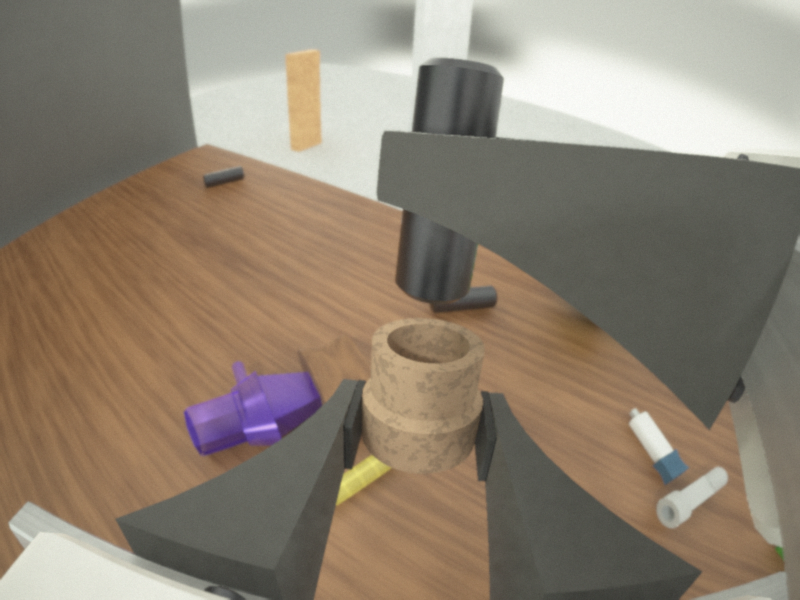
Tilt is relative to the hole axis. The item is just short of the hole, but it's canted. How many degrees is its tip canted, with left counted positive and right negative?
+3°

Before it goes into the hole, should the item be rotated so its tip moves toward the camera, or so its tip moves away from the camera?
It should be rotated so its tip moves toward the camera.

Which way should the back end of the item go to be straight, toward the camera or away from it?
Away from the camera, by 4°.

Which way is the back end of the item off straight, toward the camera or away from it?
Toward the camera, by 4°.

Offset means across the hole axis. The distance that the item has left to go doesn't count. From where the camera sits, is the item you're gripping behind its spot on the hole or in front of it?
Behind

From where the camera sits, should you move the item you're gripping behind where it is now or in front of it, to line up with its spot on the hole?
In front
